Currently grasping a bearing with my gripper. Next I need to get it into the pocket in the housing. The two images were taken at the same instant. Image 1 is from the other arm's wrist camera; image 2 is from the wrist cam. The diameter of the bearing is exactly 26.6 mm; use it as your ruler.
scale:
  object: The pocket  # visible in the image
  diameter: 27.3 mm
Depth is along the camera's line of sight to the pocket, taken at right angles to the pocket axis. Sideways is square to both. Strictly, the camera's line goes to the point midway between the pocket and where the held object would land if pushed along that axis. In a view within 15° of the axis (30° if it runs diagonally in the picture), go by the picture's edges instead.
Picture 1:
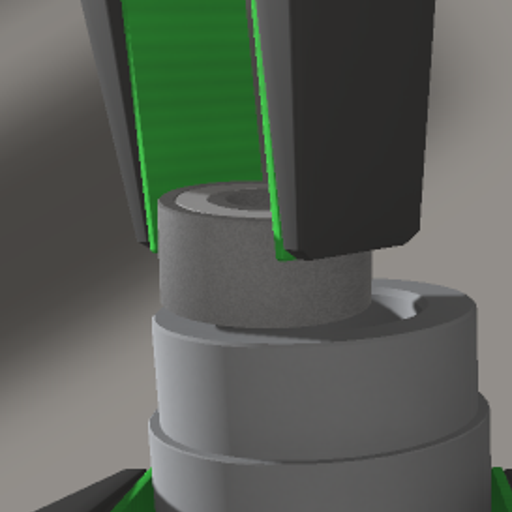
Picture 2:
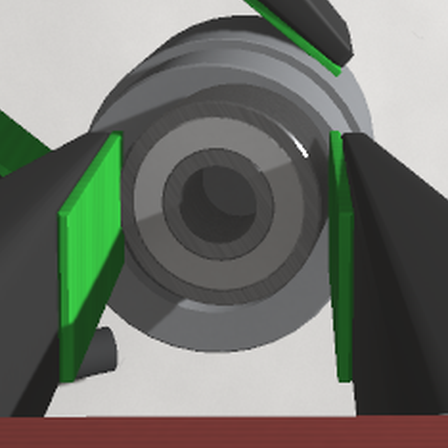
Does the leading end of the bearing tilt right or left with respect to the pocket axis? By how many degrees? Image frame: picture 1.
Left, 3°
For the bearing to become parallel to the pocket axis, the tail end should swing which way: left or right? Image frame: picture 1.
Left
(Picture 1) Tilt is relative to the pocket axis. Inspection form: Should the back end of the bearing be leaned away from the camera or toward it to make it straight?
The back end should be leaned 5° away from the camera.
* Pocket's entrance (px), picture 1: (314, 306)
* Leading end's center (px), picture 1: (266, 297)
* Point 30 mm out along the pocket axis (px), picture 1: (302, 63)
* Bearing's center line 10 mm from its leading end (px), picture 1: (266, 219)
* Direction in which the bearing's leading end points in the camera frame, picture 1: [-0.03, 0.95, 0.32]
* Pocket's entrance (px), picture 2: (213, 210)
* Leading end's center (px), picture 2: (238, 179)
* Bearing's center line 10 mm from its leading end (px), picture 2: (222, 199)
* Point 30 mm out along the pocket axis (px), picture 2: (178, 284)
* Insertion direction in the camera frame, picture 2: [0.04, -0.11, 0.99]
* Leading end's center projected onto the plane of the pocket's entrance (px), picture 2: (239, 177)
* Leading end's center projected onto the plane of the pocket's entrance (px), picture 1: (267, 308)
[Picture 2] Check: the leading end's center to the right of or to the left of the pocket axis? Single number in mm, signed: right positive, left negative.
+1.4
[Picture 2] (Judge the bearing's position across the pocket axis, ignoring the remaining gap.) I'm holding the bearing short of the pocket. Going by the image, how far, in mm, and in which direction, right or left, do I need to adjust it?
1.4 mm, left
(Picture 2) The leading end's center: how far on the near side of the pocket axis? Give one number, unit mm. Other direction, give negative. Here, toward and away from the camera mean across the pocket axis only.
+5.9
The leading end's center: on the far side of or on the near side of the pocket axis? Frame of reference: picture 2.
Near side
